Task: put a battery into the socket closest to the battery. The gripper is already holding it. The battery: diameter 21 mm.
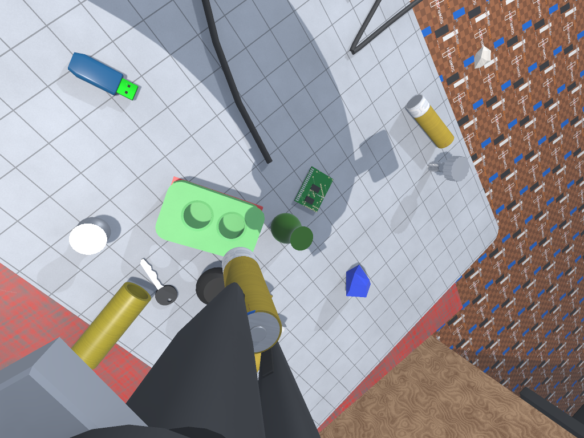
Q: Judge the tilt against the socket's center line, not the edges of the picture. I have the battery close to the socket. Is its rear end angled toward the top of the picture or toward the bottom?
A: Bottom

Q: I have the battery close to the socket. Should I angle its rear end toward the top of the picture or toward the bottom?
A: Top

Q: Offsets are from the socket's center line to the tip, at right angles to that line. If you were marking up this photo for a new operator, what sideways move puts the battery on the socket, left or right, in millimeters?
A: Right, 4.2 mm

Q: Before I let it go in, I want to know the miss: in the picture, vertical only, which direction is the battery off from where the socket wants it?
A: Down
